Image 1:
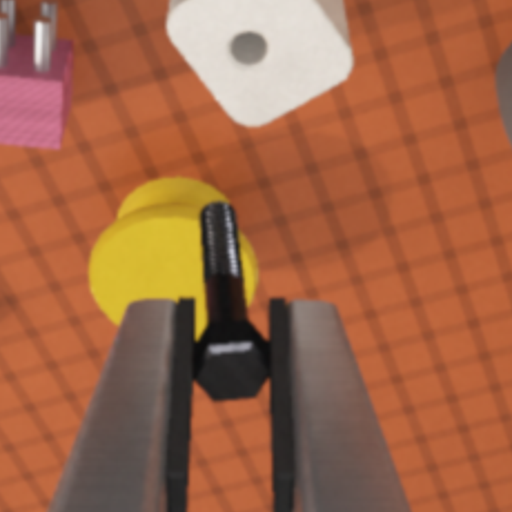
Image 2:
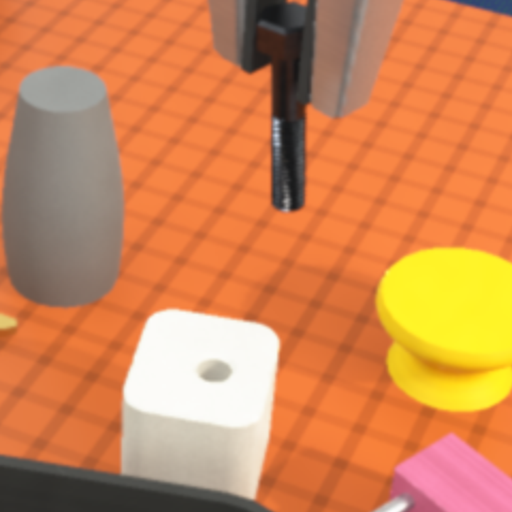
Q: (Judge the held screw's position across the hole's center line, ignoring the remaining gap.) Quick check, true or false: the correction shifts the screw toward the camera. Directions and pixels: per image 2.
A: True

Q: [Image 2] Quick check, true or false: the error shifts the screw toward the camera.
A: False

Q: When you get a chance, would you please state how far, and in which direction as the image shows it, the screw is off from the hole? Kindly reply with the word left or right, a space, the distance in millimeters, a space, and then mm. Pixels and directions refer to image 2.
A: right 10 mm

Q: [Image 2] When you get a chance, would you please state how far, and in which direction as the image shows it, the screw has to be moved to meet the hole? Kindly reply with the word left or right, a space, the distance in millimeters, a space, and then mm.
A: left 10 mm

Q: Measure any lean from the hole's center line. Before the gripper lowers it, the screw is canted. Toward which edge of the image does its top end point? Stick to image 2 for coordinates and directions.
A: Left

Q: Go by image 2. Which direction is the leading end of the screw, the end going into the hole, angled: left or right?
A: right
